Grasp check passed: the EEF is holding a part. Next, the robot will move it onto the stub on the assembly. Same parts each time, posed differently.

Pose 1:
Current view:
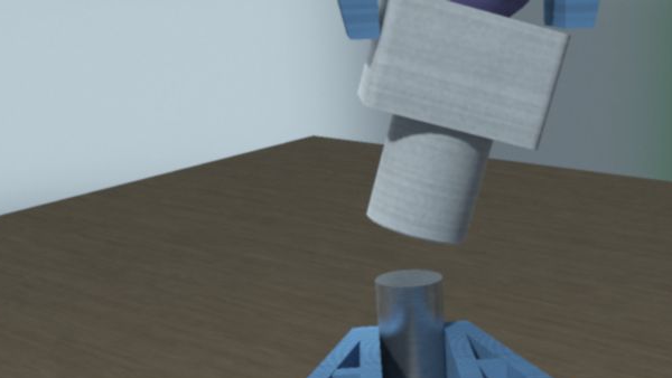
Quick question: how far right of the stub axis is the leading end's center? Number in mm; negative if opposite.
1.5
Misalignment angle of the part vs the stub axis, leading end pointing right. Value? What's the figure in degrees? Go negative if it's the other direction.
-18
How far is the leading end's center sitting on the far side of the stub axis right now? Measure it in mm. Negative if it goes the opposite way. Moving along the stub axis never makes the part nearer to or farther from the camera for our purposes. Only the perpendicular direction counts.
0.9
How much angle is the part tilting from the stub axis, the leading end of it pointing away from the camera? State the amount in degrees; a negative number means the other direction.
-1
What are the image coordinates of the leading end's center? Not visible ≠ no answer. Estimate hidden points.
(415, 227)

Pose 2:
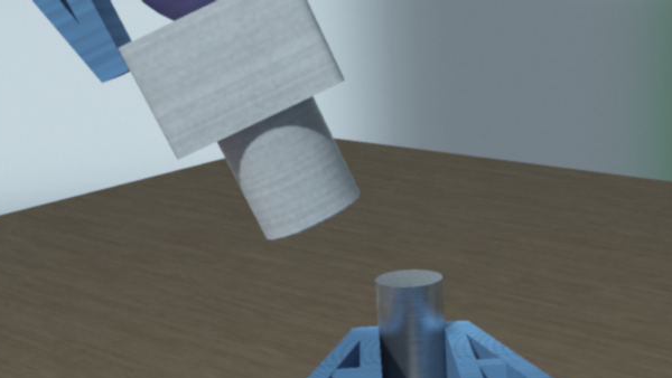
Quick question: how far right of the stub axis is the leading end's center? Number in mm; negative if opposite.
-14.1
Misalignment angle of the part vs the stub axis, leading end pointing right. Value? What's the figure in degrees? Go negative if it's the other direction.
22
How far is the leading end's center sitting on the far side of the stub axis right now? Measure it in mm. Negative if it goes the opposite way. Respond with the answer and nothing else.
-0.1
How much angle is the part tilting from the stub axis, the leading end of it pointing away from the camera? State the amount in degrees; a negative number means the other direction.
0
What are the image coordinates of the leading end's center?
(313, 216)

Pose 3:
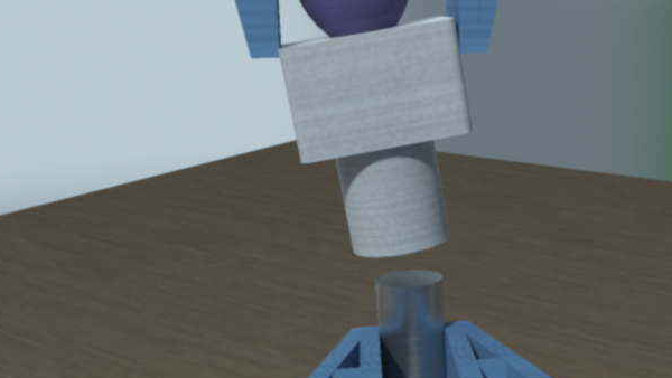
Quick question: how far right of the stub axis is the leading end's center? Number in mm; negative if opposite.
-0.8
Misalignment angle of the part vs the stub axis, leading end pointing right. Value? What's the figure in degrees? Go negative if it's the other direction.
7
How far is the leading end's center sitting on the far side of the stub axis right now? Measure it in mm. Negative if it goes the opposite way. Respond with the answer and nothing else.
7.4
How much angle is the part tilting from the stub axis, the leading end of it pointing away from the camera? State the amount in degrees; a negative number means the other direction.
0
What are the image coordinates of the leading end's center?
(402, 244)

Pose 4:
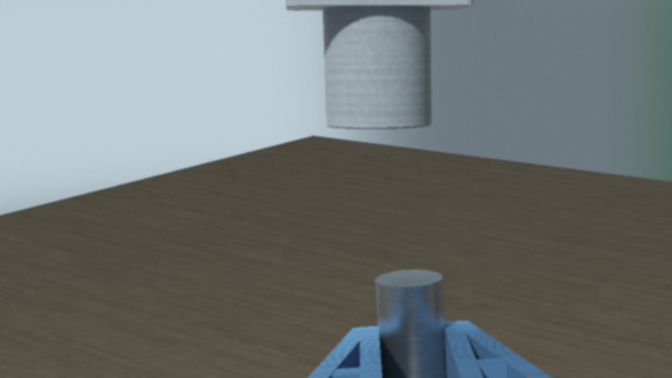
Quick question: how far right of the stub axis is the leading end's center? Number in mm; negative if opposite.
-3.3
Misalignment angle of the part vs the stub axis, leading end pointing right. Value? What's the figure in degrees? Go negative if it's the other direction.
-2
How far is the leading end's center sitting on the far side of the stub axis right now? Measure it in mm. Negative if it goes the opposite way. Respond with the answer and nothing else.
-0.3
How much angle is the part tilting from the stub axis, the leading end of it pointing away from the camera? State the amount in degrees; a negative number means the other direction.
-3
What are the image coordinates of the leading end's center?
(379, 125)

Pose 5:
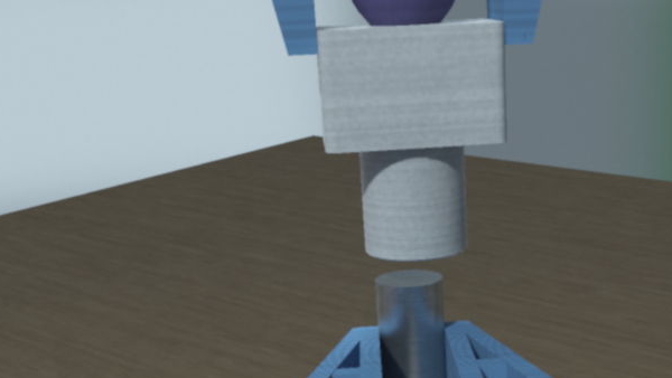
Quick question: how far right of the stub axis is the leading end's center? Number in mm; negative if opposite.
1.4
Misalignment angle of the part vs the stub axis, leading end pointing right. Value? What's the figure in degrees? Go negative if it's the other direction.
0
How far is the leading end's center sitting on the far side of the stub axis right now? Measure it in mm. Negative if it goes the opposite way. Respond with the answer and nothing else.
0.1
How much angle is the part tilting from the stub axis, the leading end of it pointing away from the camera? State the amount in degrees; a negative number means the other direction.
0
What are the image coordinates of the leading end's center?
(416, 249)

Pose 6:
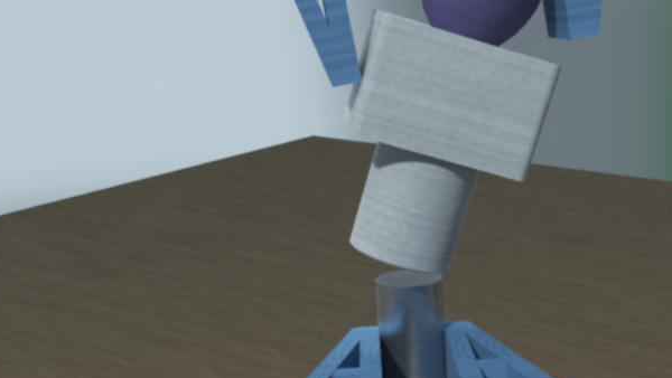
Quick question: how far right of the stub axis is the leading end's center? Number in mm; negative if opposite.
-1.3
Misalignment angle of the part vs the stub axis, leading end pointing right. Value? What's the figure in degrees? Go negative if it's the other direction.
-19
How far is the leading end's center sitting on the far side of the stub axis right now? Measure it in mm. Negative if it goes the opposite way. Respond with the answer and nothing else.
-3.1
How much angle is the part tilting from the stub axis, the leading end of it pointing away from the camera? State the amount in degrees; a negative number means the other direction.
0
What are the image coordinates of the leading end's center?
(399, 255)

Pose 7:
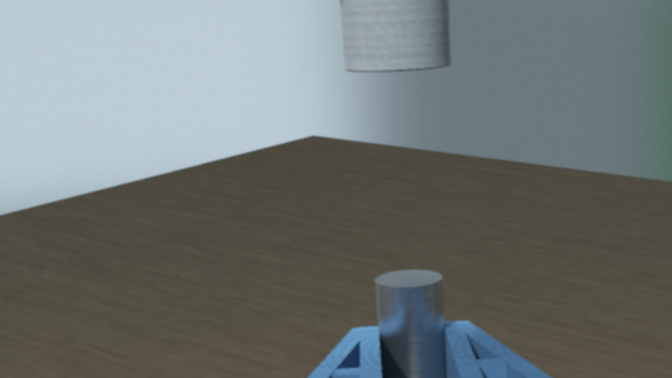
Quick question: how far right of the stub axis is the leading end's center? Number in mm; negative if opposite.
0.0
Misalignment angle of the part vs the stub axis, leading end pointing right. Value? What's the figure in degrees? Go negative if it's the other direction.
0
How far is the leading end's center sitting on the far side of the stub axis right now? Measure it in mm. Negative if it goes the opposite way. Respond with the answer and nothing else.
0.0
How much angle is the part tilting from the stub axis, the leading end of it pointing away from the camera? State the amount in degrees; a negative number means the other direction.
0
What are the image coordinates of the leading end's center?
(398, 67)
